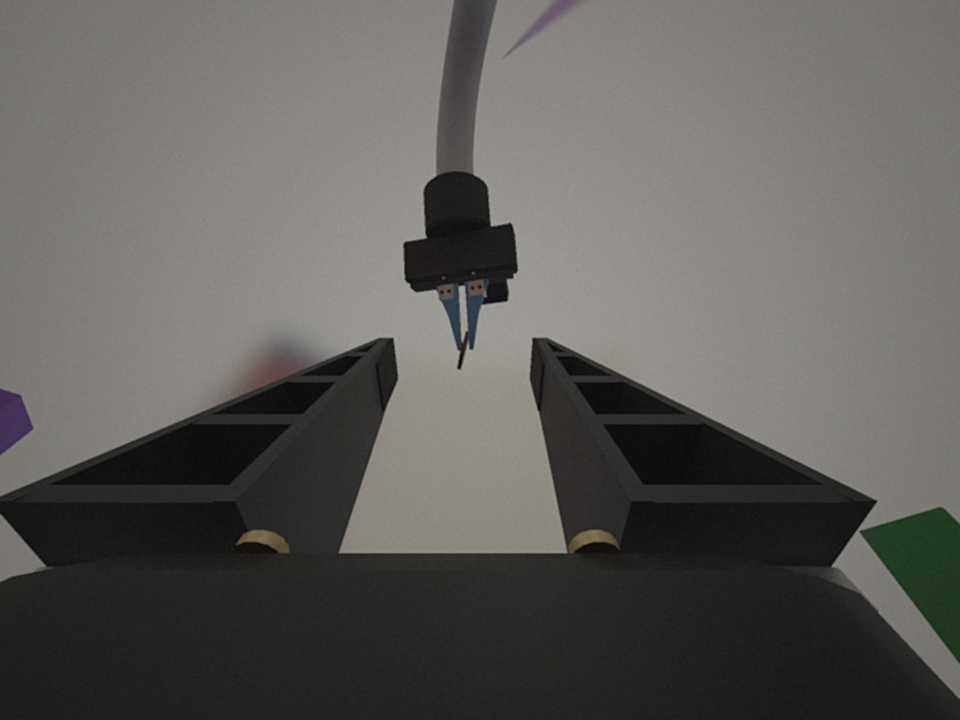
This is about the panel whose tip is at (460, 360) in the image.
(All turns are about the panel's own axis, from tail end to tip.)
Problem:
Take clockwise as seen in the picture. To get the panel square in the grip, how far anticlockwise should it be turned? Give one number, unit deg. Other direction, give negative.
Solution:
+21
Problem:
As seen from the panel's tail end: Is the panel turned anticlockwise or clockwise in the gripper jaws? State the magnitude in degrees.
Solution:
anticlockwise, 21 degrees
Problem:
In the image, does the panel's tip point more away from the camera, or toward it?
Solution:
toward
